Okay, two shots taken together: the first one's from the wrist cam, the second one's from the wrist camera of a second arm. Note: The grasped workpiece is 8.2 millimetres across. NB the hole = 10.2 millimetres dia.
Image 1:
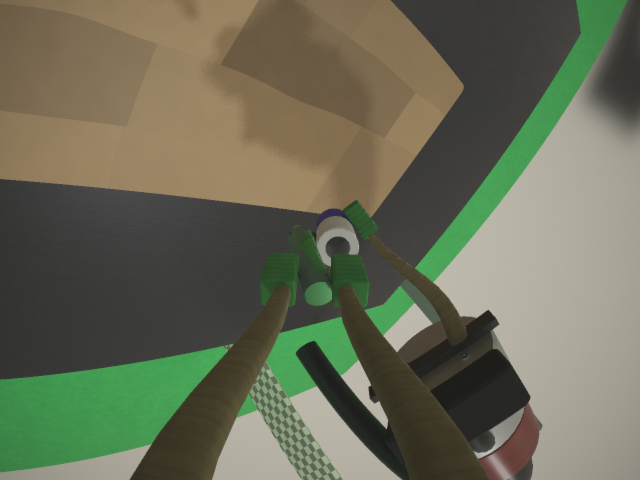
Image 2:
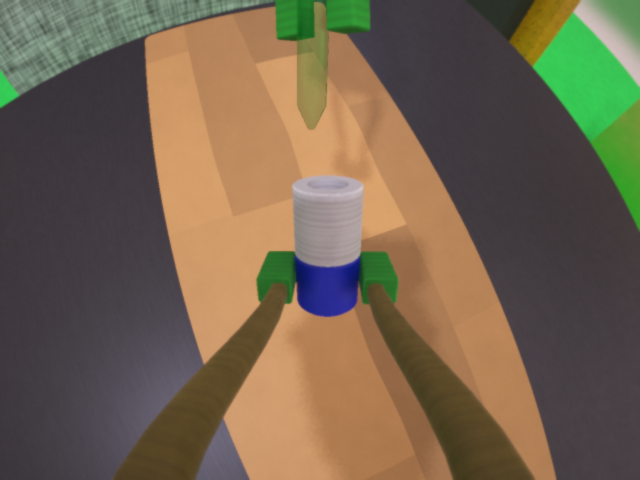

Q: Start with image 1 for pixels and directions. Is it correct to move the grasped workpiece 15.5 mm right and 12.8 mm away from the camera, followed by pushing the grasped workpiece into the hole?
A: No. Swing the grasped workpiece's rear end 11 degrees left and 12 degrees towards the camera, pivoting on its leading end. Then make that move, and slide it straight in.
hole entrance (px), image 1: [337, 248]
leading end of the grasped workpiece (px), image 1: [296, 227]
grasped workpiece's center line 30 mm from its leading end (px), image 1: [313, 275]
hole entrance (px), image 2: [328, 183]
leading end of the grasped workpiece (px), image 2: [311, 128]
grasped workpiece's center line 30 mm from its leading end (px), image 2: [313, 26]
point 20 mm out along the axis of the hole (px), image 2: [328, 101]
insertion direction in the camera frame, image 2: [0.00, 0.90, 0.43]
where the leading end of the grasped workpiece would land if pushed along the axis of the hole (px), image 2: [311, 166]
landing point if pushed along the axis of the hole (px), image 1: [298, 219]
